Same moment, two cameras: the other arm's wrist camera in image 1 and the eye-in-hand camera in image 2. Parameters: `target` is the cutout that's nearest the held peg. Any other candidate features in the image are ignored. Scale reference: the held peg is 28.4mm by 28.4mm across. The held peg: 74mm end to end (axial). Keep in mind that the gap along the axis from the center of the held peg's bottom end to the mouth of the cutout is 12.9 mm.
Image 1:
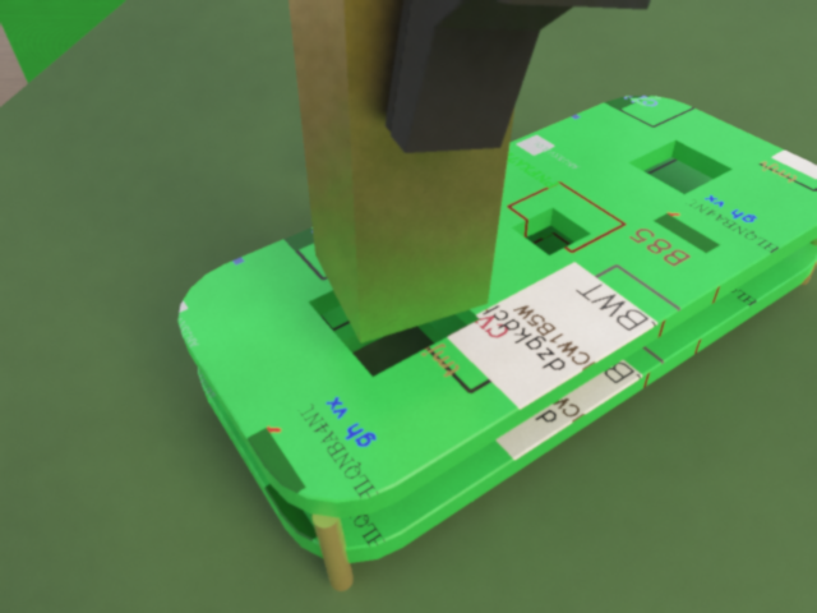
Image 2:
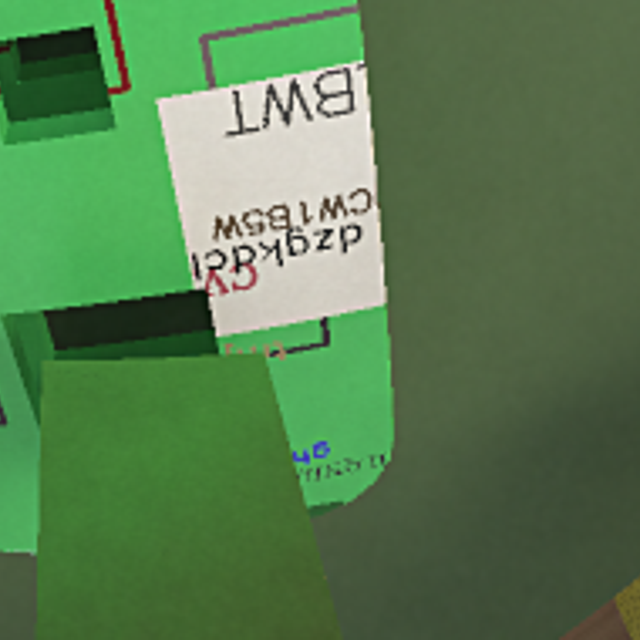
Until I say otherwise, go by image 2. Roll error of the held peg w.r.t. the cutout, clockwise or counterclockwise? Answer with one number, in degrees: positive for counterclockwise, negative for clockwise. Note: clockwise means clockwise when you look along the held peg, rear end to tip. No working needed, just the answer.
-11
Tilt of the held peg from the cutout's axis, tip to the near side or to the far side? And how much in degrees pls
3 degrees to the far side
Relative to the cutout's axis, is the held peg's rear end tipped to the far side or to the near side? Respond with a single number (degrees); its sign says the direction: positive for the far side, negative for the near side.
-3
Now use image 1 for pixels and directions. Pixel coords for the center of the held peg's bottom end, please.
(398, 278)
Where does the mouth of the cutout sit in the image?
(392, 310)
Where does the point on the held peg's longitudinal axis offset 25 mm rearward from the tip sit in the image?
(399, 183)
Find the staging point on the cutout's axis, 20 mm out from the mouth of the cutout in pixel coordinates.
(386, 243)
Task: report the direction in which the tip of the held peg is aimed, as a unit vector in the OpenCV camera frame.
[-0.02, 0.70, 0.71]
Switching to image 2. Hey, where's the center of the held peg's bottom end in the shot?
(152, 434)
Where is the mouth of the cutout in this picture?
(121, 375)
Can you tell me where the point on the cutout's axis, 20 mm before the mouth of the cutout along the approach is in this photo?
(121, 475)
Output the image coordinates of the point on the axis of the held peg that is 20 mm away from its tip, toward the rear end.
(164, 543)
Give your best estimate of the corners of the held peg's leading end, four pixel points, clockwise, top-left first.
(42, 361), (264, 351), (250, 494), (50, 503)
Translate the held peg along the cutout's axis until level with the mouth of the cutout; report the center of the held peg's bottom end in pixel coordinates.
(150, 372)
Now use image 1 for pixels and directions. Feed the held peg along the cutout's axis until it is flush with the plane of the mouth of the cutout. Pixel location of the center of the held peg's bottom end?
(401, 320)
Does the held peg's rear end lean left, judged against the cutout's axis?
no
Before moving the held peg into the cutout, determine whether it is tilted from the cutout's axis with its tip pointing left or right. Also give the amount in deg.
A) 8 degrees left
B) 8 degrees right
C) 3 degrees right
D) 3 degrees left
D
